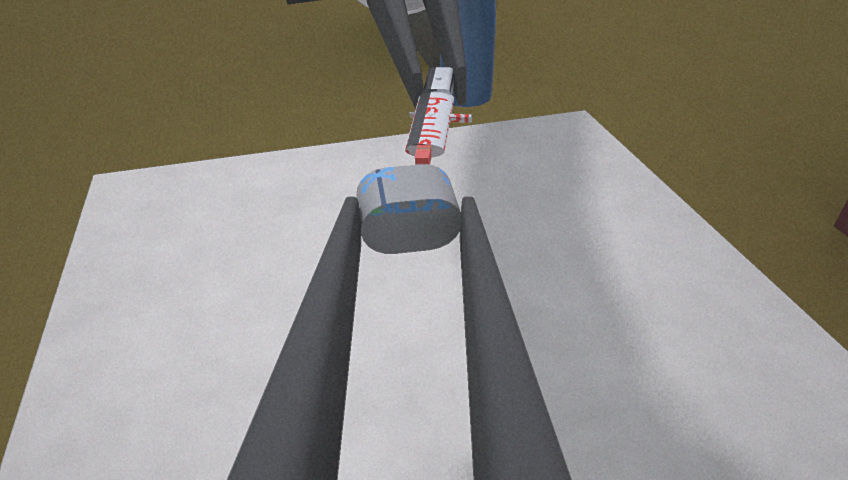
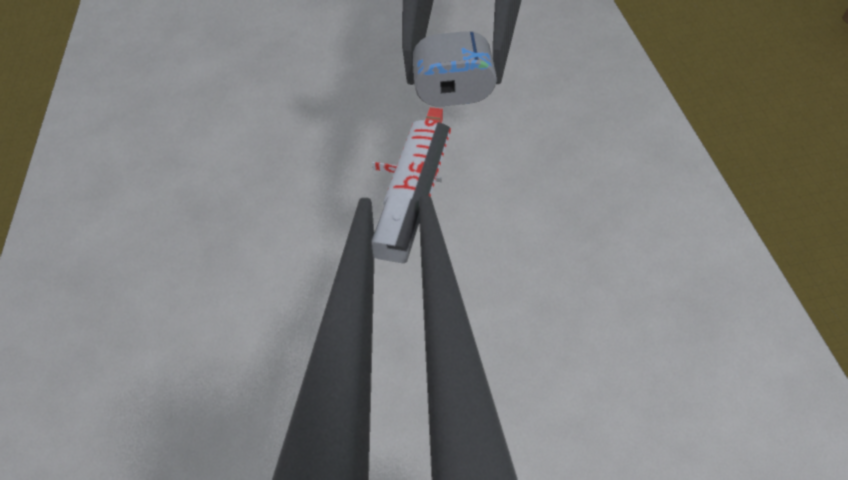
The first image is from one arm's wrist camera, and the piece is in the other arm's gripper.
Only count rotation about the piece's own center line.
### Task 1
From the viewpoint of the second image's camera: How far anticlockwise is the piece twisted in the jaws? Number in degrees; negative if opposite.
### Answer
2
